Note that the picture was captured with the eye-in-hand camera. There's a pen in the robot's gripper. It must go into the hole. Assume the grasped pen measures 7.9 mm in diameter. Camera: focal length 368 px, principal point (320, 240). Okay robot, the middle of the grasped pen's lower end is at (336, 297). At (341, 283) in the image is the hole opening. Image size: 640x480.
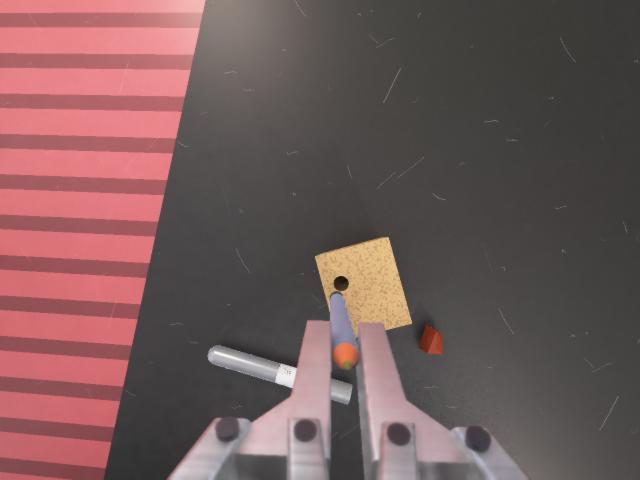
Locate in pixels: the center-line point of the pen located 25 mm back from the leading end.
(337, 304)
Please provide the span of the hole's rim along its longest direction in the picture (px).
15 px
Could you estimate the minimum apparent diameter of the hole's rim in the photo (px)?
15 px
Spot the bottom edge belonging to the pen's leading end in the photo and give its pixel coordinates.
(336, 302)
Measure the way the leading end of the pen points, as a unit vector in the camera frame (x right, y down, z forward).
[0.02, 0.02, 1.00]
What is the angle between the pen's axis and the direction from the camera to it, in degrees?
8°
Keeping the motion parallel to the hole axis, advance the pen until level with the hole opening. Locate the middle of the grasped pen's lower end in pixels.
(336, 296)
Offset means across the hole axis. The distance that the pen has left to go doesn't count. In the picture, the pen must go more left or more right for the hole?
More right
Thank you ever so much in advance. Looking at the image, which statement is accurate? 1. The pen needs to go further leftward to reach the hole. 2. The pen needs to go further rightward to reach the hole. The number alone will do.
2
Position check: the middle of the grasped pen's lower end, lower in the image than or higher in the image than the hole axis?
Lower
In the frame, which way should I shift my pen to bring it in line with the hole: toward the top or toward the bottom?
top
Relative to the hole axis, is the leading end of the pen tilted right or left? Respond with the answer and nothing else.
Left
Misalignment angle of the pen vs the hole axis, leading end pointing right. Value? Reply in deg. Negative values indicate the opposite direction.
-3
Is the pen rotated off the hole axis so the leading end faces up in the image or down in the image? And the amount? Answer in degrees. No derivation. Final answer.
Down, 1°
